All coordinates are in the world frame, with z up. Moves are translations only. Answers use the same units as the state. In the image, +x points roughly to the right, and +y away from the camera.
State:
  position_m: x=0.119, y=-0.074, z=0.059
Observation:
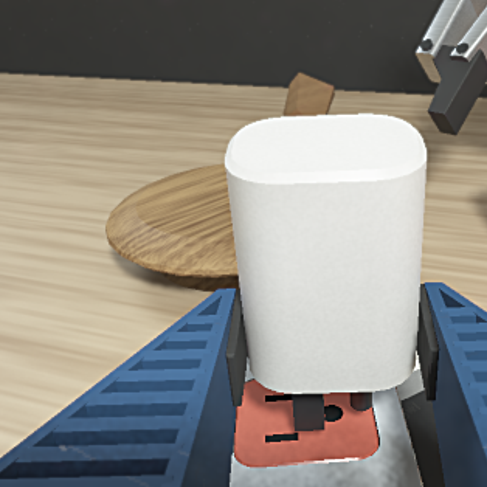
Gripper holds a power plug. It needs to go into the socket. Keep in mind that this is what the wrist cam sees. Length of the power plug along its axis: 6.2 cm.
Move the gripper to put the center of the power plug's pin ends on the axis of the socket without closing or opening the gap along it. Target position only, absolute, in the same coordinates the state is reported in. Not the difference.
x=0.113, y=-0.072, z=0.059
